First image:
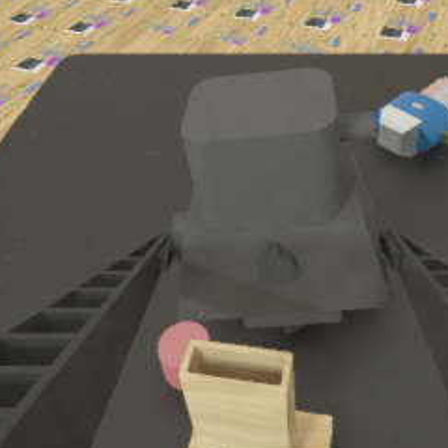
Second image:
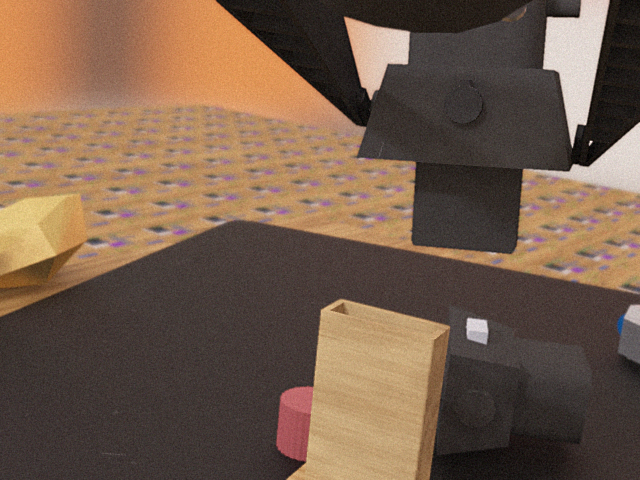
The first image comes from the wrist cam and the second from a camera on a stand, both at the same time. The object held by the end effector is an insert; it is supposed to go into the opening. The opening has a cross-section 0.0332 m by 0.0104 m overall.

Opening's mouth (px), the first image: (236, 364)
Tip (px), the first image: (293, 315)
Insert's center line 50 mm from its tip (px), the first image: (274, 195)
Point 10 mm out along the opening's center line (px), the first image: (233, 348)
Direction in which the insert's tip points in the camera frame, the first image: [0.12, 0.83, 0.54]
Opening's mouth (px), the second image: (385, 318)
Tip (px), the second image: (463, 248)
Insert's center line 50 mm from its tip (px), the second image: (475, 77)
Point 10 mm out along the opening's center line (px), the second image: (388, 287)
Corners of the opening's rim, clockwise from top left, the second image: (329, 310), (343, 302), (441, 326), (429, 335)
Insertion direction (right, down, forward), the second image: [-0.09, 0.96, 0.26]
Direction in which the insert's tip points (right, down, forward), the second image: [-0.04, 0.99, 0.16]
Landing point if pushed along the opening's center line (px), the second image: (452, 329)
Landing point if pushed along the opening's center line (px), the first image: (295, 359)
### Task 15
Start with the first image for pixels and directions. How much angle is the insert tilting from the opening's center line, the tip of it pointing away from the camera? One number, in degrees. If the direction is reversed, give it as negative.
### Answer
-5
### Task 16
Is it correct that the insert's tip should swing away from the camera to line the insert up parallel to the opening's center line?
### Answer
Yes
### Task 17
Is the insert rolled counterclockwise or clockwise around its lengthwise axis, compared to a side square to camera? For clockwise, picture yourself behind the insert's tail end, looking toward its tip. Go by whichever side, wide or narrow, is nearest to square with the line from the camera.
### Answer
Clockwise
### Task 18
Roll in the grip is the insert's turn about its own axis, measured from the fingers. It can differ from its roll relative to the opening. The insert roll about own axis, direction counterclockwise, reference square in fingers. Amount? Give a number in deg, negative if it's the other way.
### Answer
0
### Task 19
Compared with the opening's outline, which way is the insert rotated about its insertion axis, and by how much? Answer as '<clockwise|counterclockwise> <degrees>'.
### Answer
counterclockwise 10
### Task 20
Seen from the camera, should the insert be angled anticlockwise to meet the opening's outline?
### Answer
No
